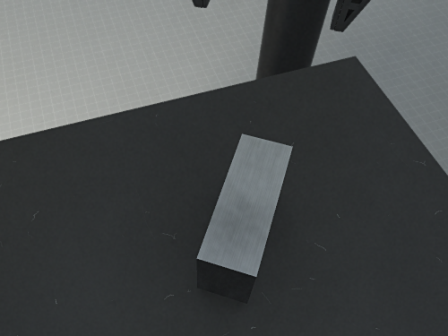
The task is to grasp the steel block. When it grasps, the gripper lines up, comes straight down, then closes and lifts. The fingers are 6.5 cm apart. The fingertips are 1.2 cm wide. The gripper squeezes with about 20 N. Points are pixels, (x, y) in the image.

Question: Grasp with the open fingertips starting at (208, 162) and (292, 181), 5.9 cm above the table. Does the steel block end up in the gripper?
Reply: No
